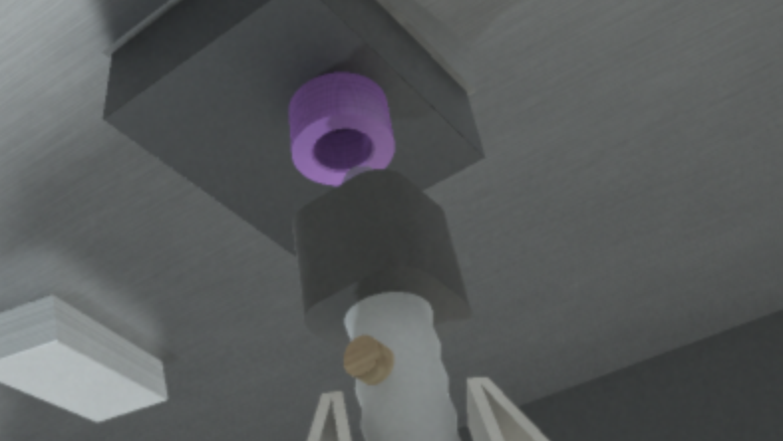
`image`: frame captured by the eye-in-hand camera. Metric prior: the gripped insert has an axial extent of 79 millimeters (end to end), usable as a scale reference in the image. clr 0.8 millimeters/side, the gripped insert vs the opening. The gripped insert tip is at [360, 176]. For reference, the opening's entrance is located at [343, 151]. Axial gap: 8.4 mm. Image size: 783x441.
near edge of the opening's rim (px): [340, 130]
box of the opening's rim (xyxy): [313, 130, 373, 171]
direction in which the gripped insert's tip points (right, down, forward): [-0.05, -0.68, 0.73]
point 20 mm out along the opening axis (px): [352, 224]
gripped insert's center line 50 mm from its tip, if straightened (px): [393, 401]
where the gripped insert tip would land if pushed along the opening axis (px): [356, 146]
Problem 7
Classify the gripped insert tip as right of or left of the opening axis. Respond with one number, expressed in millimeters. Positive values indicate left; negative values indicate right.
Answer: -2.9
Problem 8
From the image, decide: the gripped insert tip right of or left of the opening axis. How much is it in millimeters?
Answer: right, 2.9 mm
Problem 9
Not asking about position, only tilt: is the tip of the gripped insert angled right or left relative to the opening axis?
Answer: left
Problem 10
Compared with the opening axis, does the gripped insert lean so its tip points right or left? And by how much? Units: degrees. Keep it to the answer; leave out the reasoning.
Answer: left, 2.1°
